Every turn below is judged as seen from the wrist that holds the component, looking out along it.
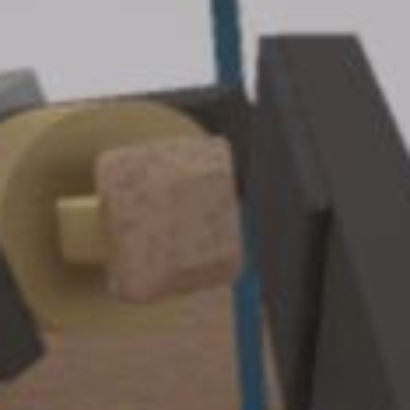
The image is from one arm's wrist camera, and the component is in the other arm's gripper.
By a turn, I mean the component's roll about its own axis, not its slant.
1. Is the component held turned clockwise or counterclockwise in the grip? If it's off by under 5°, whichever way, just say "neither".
Counterclockwise
